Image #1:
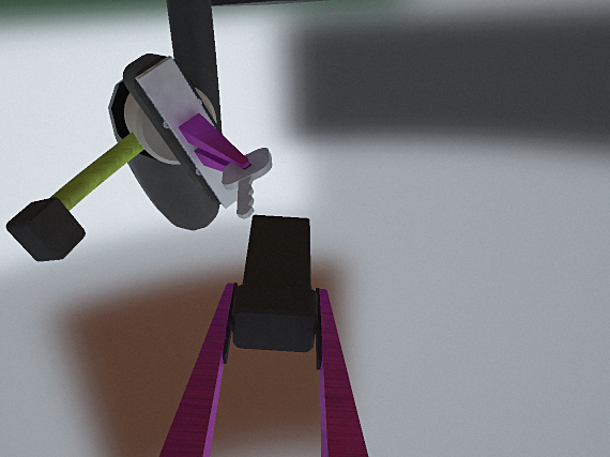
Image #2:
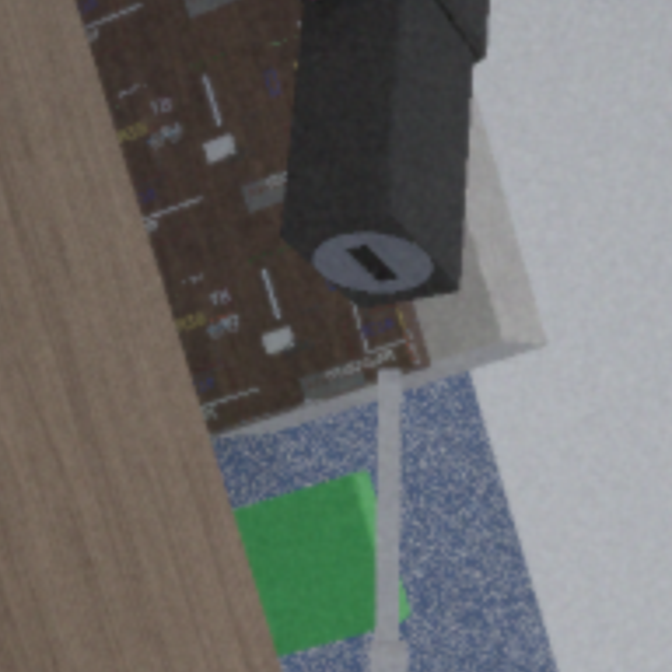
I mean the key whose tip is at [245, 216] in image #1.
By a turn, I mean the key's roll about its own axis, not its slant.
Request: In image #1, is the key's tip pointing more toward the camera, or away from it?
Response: toward
